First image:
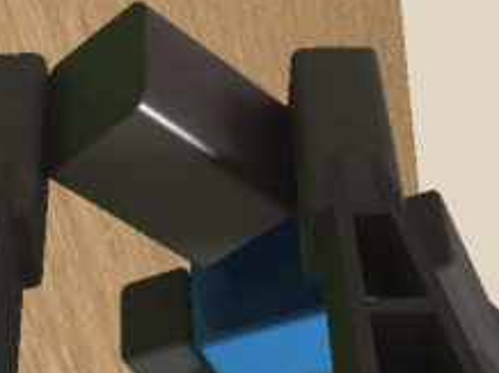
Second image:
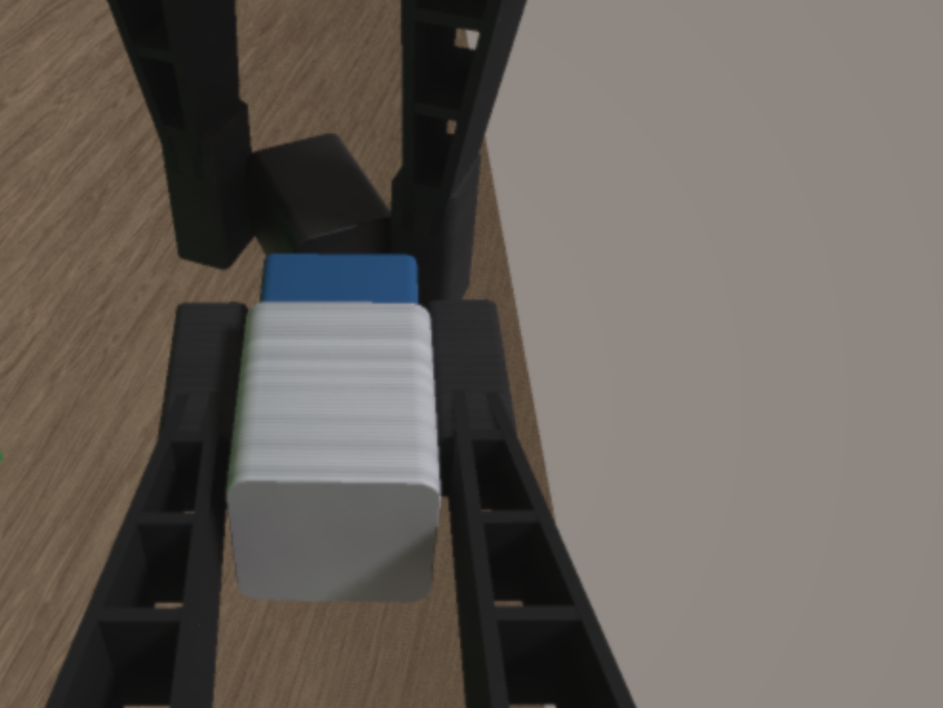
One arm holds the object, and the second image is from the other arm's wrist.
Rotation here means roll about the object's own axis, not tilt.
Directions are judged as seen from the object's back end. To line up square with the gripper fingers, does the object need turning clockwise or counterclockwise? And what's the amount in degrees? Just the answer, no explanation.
1° clockwise
